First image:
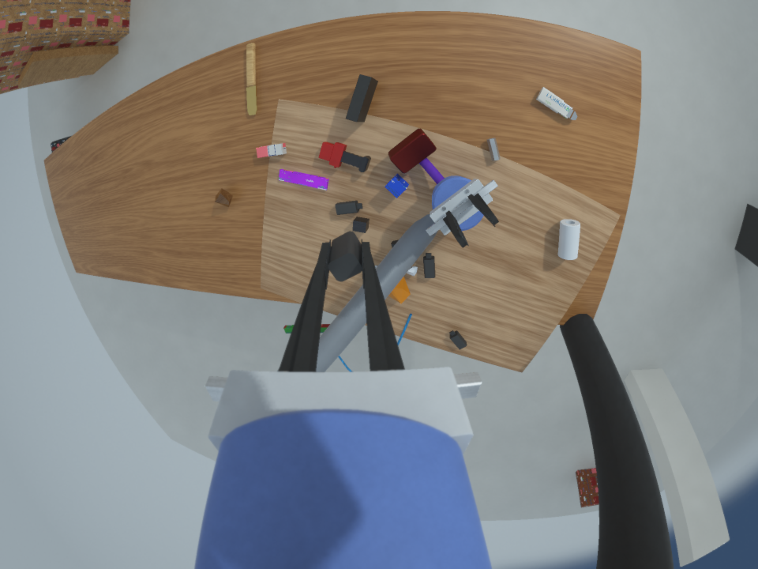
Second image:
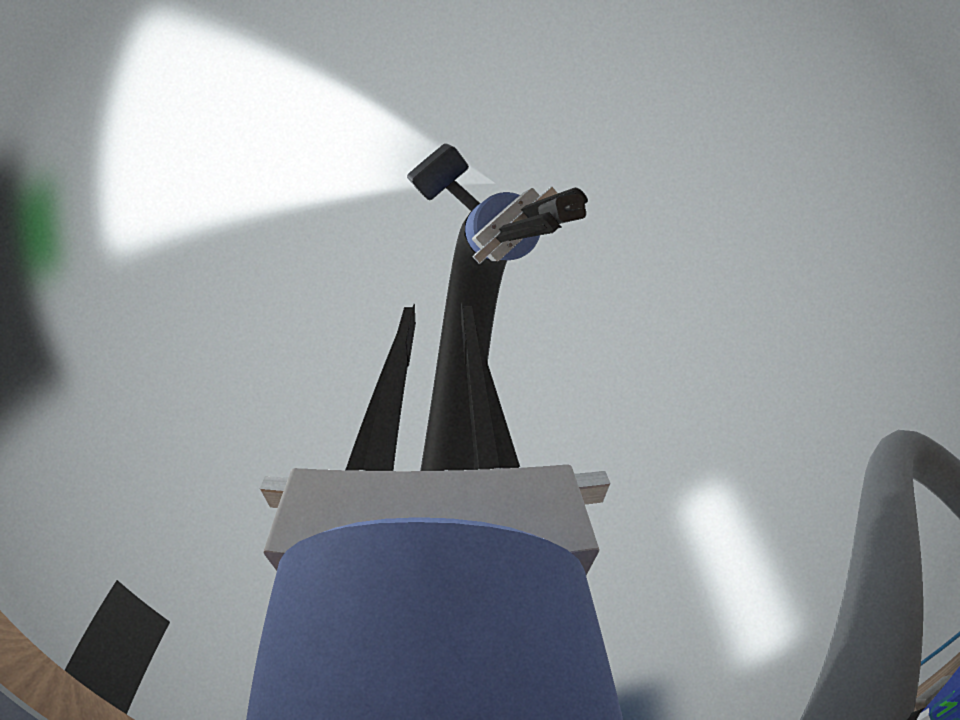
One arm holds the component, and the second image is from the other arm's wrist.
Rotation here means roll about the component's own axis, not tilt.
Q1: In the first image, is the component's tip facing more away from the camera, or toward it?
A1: Away
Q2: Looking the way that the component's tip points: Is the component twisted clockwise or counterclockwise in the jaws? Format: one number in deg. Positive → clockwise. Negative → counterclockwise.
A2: -29
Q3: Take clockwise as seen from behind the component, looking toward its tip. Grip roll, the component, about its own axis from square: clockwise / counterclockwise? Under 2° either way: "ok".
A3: Counterclockwise
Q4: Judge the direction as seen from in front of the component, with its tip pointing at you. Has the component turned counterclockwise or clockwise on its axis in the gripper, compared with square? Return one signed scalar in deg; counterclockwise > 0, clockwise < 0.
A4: -29
